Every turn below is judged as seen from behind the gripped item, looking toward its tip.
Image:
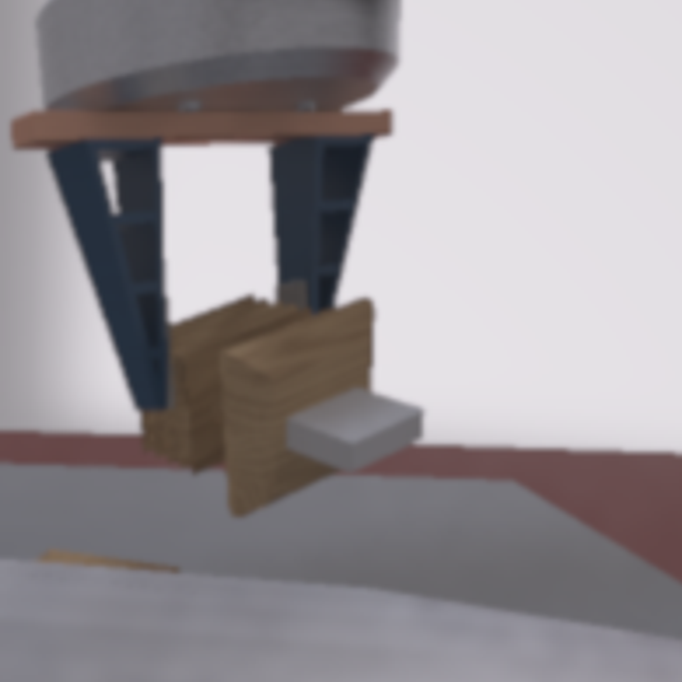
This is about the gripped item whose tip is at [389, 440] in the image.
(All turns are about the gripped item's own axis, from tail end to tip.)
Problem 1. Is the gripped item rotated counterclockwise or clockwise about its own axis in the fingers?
Clockwise
